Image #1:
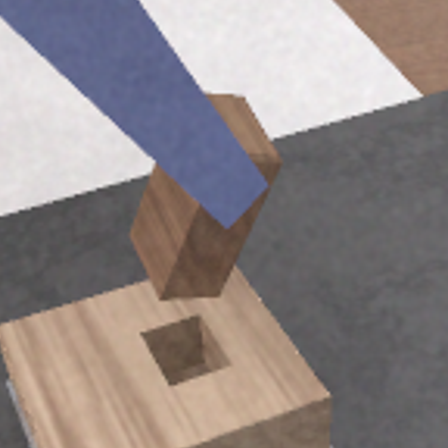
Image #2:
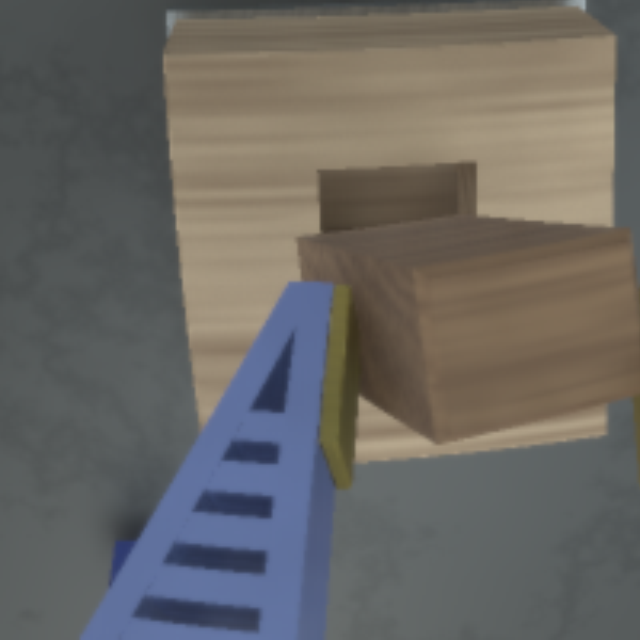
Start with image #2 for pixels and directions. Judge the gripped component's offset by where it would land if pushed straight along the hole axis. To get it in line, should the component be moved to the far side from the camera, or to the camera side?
To the far side from the camera, 2 mm.
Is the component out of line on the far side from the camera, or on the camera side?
On the camera side, 2 mm.
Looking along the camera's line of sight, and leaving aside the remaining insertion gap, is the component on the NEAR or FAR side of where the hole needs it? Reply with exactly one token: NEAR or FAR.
NEAR
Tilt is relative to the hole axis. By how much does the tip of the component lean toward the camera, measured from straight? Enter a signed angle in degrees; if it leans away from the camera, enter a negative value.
-16.6°
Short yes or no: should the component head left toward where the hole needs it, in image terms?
No
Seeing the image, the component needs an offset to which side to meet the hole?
The right
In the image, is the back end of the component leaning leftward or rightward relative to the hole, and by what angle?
Rightward, 16.8°
